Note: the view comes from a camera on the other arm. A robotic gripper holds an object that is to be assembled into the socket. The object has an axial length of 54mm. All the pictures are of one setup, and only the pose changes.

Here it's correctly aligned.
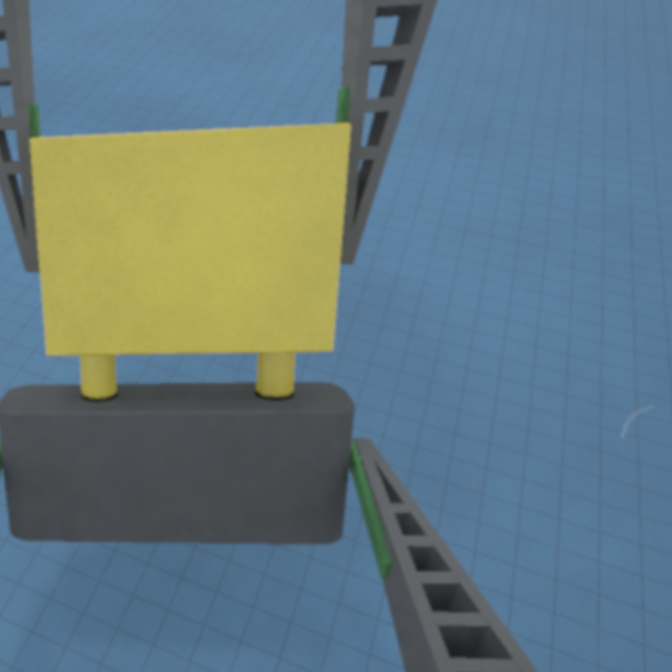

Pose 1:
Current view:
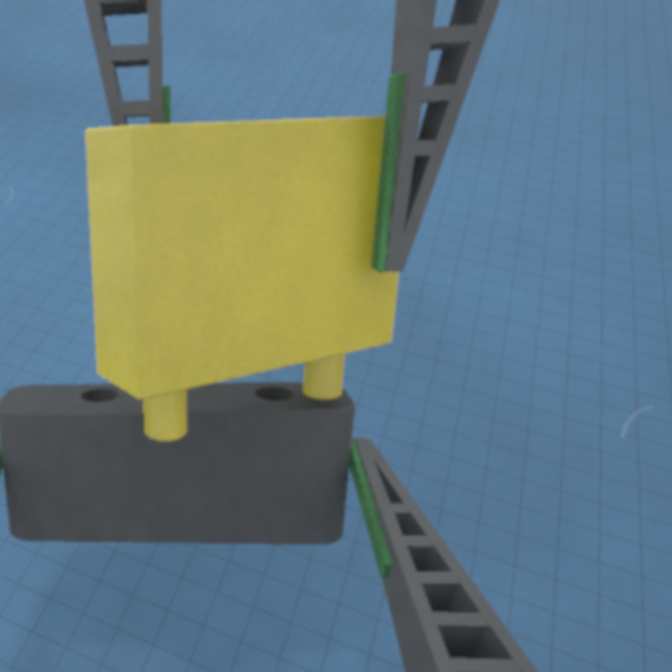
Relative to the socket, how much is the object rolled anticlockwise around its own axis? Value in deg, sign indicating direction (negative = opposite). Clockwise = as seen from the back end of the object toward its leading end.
31.6
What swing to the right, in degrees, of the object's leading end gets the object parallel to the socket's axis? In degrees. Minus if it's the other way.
0.0
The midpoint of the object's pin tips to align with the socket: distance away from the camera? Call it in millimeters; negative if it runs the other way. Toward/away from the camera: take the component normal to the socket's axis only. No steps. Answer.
13.3
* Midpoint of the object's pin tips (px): [248, 412]
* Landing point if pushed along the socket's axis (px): [248, 419]
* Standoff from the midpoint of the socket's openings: 1.3 mm

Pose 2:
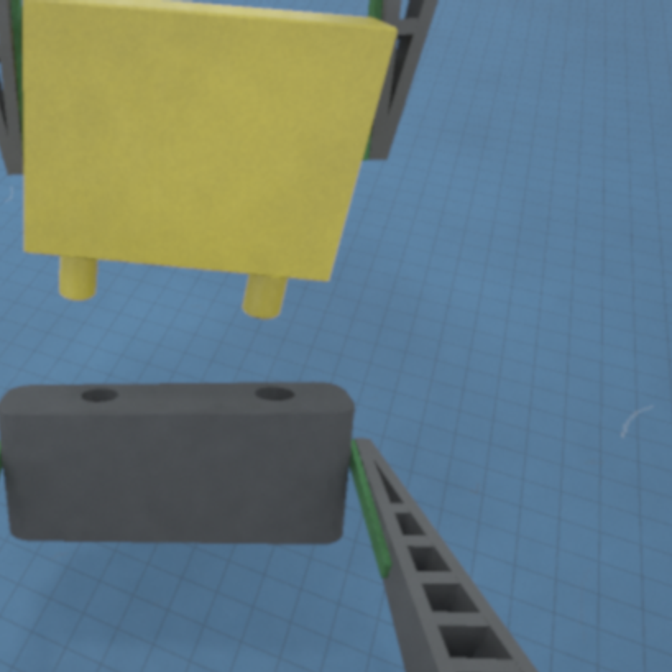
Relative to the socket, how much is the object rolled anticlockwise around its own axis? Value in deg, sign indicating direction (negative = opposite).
0.0
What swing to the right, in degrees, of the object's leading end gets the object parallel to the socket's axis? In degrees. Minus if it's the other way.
7.4
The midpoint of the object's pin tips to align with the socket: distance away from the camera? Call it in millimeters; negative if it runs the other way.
1.0
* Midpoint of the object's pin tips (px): [168, 302]
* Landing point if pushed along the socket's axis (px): [169, 396]
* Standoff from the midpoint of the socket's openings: 20.9 mm

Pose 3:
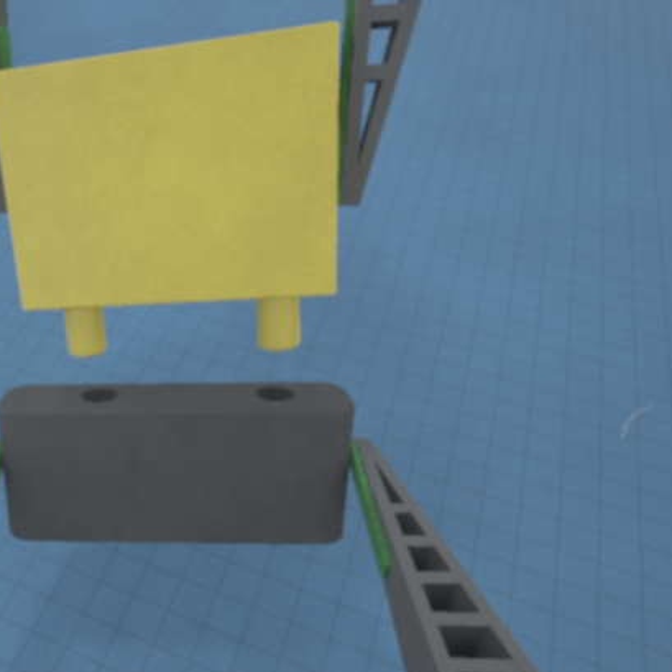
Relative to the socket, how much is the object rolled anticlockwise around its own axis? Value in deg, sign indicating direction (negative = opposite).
-8.2
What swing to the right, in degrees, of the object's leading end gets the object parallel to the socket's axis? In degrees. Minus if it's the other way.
-3.7
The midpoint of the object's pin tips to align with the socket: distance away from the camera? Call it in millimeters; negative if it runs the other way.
9.6
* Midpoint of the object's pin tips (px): [179, 349]
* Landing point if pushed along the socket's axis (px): [180, 410]
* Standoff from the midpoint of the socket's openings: 13.3 mm

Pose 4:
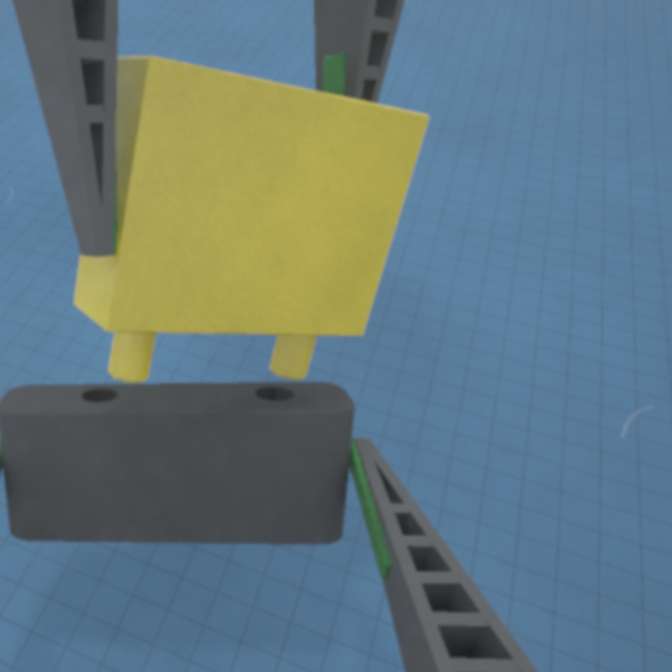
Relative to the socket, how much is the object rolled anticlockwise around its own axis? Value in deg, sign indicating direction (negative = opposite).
28.6
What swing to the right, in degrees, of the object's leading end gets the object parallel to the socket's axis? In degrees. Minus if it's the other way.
11.1
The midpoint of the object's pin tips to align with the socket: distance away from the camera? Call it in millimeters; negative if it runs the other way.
9.4
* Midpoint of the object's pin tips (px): [212, 375]
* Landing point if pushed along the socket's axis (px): [211, 410]
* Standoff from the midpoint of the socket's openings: 7.8 mm

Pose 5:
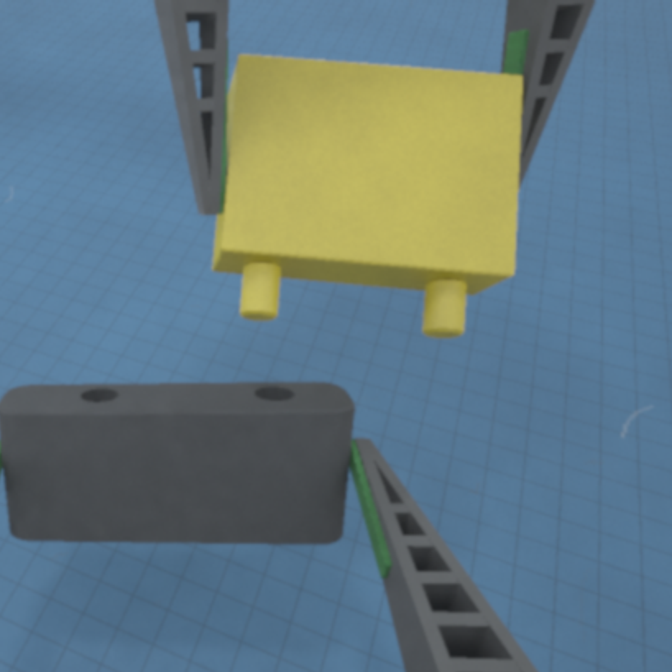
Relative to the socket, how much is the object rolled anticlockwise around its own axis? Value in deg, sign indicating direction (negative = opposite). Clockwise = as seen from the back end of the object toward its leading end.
2.2
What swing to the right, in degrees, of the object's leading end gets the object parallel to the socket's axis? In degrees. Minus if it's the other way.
2.1
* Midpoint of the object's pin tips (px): [349, 326]
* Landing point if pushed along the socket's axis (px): [344, 391]
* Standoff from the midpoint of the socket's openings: 14.5 mm
